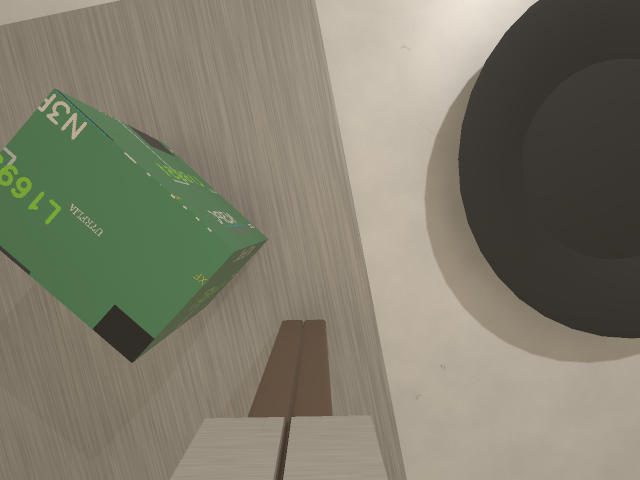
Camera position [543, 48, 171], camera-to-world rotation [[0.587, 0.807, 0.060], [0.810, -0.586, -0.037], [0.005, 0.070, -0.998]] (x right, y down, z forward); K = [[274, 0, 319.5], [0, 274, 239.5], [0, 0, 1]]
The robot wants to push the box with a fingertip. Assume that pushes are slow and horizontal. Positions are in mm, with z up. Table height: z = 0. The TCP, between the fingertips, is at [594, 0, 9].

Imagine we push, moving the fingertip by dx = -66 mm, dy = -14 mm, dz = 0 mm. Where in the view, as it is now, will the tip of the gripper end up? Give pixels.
[219, 262]

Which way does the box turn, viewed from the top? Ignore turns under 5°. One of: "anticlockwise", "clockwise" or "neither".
neither

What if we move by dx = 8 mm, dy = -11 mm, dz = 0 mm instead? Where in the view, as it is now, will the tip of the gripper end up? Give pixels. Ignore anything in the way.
[297, 355]

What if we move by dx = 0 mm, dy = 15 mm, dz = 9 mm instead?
[324, 326]
